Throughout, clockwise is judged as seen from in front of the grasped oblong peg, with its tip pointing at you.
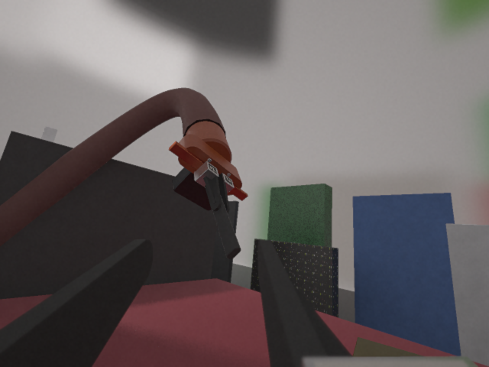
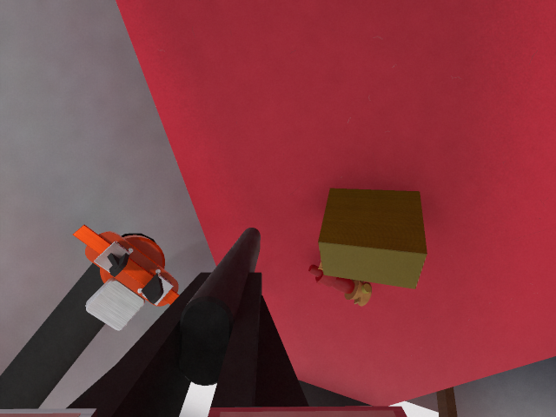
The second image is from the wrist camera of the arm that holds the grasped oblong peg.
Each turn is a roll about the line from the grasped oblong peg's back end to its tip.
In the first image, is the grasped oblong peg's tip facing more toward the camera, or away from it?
Toward
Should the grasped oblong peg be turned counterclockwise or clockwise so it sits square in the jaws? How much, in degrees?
2° clockwise
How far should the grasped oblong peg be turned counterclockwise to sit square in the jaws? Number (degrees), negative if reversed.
-2
